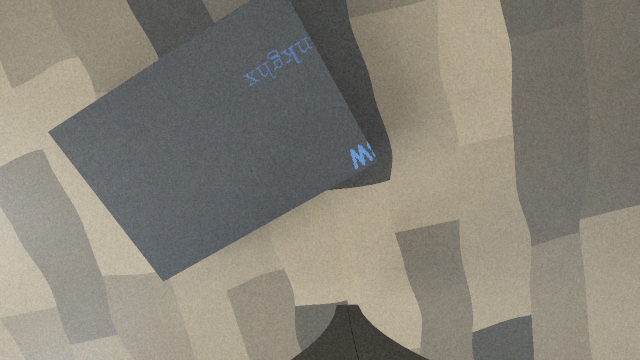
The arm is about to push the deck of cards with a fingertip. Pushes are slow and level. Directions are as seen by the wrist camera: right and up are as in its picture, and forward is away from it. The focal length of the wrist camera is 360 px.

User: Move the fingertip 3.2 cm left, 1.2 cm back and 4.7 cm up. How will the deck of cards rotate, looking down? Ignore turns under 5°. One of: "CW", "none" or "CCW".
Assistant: none
